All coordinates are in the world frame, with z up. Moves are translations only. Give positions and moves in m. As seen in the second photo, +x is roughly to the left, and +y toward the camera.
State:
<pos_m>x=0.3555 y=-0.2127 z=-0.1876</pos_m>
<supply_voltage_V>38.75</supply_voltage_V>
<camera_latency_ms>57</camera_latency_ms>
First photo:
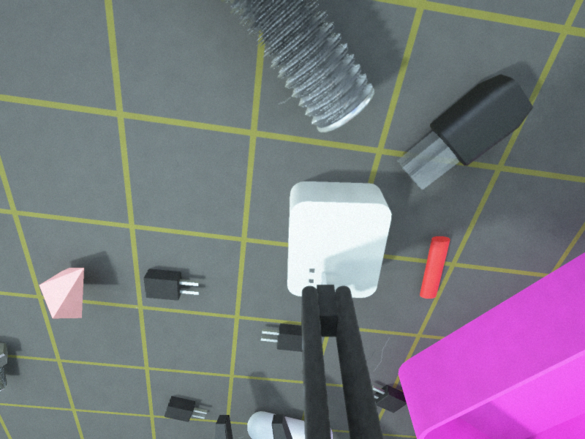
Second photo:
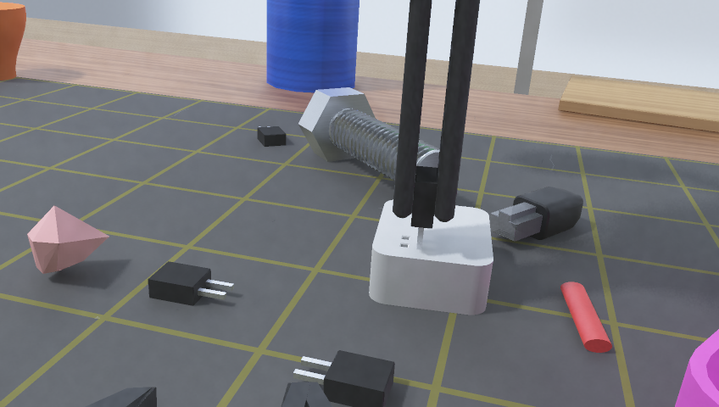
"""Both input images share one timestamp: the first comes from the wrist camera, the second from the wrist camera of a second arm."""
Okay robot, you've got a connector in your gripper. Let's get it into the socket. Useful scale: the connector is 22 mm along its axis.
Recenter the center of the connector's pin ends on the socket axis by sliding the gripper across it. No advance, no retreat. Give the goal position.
x=0.3597 y=-0.2137 z=-0.1876
